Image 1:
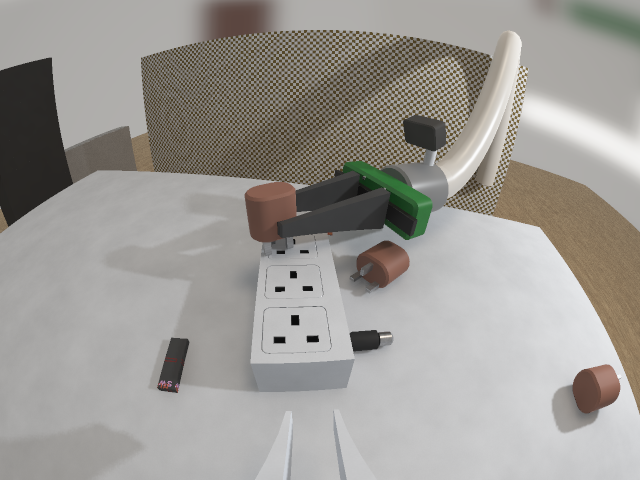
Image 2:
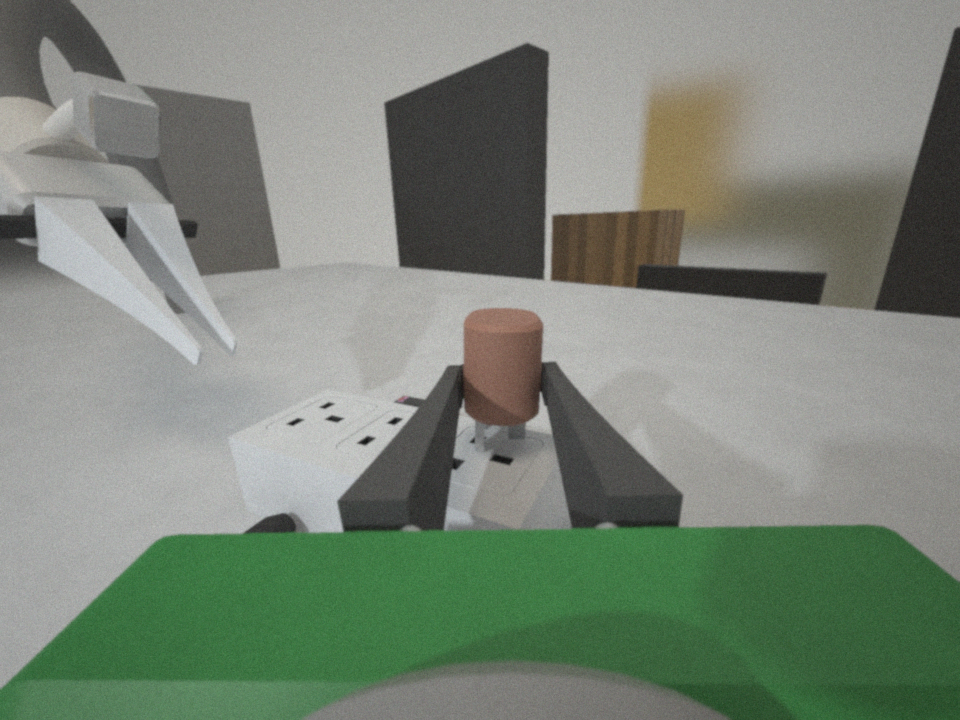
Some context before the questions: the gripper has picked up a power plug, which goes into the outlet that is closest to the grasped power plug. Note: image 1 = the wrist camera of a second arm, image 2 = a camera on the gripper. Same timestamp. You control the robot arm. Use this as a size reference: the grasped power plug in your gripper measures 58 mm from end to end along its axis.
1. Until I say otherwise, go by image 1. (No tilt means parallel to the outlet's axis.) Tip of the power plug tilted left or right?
Right

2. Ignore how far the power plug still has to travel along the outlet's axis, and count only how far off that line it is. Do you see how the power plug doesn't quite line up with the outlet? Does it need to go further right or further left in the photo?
It needs to go further right.

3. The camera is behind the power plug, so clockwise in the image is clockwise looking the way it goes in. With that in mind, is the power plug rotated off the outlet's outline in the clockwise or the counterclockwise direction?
It's rotated off in the counterclockwise direction.

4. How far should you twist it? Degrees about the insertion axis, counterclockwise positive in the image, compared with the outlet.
-24
